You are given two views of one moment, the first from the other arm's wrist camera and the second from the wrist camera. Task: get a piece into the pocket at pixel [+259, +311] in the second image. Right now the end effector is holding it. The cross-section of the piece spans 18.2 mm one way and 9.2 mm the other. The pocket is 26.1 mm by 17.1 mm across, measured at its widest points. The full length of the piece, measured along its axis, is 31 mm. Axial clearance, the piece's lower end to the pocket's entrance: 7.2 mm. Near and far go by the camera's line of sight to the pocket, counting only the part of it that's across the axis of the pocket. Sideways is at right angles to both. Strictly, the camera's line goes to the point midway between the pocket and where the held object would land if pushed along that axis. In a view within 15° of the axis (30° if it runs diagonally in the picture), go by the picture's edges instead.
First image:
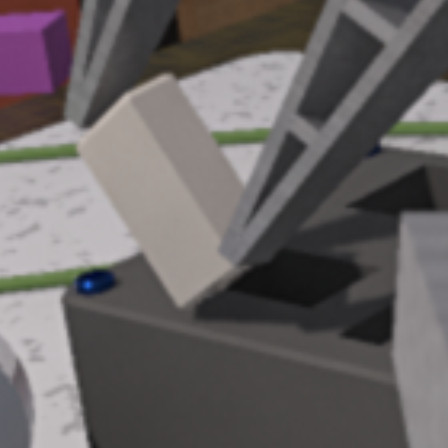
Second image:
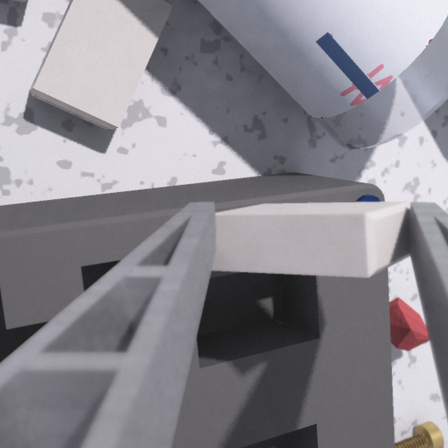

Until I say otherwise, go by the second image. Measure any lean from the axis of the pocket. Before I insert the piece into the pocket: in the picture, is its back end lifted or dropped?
Lifted
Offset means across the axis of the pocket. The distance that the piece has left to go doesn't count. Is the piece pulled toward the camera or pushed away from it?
pulled
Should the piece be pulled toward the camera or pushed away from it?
pushed
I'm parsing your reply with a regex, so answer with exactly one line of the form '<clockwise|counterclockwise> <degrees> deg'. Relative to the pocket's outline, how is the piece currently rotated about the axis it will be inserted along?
clockwise 3 deg
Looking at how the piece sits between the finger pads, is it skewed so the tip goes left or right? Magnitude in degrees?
Left, 61°
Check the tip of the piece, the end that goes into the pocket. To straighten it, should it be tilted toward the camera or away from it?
Away from it
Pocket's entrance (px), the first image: (284, 274)
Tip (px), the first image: (232, 279)
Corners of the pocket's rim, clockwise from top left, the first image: (187, 281), (260, 243), (382, 267), (310, 308)
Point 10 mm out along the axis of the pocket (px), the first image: (275, 215)
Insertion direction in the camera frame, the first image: [0.16, 0.92, 0.35]
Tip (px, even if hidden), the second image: (233, 234)
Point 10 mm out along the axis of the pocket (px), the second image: (280, 325)
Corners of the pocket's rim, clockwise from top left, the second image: (191, 281), (315, 258), (319, 338), (199, 368)
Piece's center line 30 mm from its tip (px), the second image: (391, 236)
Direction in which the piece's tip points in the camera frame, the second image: [-0.88, 0.01, 0.48]
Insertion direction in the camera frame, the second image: [-0.47, -0.13, 0.87]
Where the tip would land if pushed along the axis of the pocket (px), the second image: (219, 228)
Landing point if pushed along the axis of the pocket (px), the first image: (239, 323)
